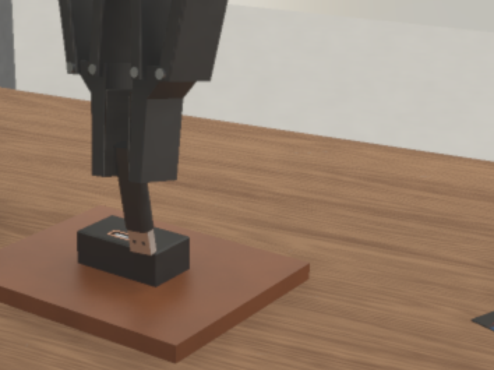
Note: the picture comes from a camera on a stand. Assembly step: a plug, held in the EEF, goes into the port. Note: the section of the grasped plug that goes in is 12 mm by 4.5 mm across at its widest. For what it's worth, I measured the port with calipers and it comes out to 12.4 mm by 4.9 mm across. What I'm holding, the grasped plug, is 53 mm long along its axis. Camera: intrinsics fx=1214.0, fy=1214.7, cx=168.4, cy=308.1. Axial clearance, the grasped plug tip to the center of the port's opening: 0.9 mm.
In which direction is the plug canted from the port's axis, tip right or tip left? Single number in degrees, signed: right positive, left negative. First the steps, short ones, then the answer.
Tip at (143, 251)
50 mm back along its center line: (128, 151)
If it were straight, that would be at (143, 148)
The difference has a component of 15.2 px left
At about 2.24 px/mm, that's 15.2 / 2.24 = 6.8 mm
Its top leans asin(6.8 / 50) = 8° that way, so its tip points right
=> 8

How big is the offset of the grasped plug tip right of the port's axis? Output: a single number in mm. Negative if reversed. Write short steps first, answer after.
Tip at (143, 251), port at (122, 235)
Gap along the axis ≈ 0.9 mm
Pushed straight in, it lands at (143, 253)
Its miss has a component of 21.1 px right
Scale that way ≈ 2.11 px/mm
Offset = 21.1 / 2.11 = 10.0 mm
=> 10.0

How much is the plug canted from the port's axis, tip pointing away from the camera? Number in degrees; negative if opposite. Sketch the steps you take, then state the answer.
If it were straight, the plug would be seen about 67° from end-on
It's seen about 64° from end-on
Its top leans 67 - 64 = 3° towards the camera, so its tip points away from the camera
=> 3

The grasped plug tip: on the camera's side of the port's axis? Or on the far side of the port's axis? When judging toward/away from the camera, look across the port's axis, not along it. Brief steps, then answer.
Tip at (143, 251), port at (122, 235)
Gap along the axis ≈ 0.9 mm
Pushed straight in, it lands at (143, 253)
Its miss has a component of 18.0 px towards the camera
Scale that way ≈ 0.8 px/mm
Offset = 18.0 / 0.8 = 22.5 mm
=> camera's side
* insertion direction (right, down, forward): [-0.01, 0.90, 0.43]
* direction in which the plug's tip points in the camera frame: [0.13, 0.86, 0.49]
